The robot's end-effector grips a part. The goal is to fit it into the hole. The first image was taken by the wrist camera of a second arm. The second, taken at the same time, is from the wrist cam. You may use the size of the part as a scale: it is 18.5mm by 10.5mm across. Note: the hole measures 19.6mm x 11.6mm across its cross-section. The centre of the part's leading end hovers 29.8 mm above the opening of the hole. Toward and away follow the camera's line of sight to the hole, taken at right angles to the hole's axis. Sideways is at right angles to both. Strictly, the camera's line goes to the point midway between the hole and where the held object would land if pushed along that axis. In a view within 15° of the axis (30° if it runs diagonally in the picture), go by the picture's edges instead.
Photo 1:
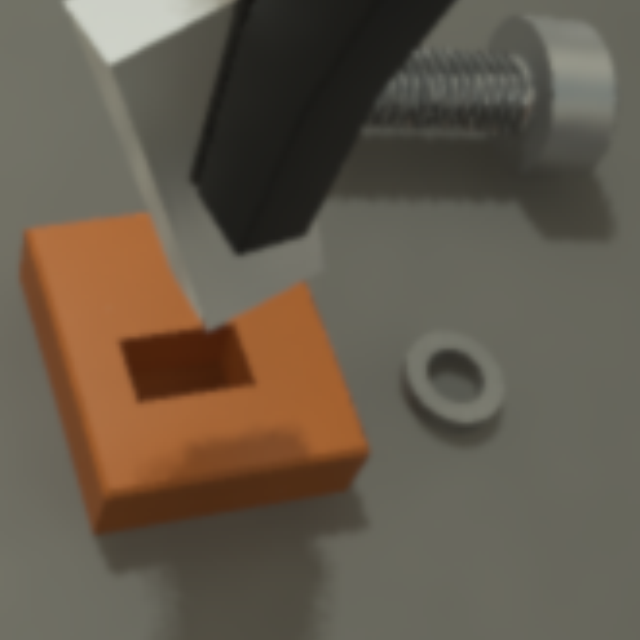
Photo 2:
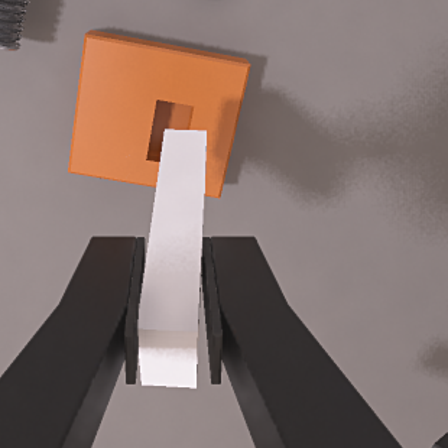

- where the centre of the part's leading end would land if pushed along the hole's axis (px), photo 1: (206, 382)
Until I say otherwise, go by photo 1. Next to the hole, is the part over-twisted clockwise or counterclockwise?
counterclockwise
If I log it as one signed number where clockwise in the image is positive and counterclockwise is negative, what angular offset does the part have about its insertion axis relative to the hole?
-10°
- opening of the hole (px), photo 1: (187, 362)
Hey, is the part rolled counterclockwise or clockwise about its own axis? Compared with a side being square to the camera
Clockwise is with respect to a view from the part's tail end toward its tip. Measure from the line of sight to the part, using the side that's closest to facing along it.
counterclockwise
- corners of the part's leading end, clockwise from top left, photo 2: (164, 129), (206, 130), (205, 186), (166, 185)
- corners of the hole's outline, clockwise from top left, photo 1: (117, 339), (234, 322), (256, 384), (137, 403)
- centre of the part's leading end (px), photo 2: (185, 159)
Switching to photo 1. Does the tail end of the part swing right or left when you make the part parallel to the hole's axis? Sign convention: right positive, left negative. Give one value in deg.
18
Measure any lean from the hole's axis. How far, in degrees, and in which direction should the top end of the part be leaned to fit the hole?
18° to the right
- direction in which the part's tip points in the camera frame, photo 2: [0.07, -0.66, 0.75]
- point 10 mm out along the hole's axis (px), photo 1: (199, 327)
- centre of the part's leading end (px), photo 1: (248, 271)
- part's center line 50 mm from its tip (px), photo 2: (171, 321)
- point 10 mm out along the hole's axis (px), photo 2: (169, 142)
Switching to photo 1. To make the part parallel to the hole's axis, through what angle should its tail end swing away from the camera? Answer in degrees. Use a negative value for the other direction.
12
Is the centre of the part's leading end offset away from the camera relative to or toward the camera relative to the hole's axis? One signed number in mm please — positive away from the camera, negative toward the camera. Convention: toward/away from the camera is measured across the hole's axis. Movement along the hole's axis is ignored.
-2
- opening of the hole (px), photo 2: (169, 133)
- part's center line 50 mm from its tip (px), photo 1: (180, 41)
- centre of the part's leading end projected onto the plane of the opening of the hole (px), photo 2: (183, 129)
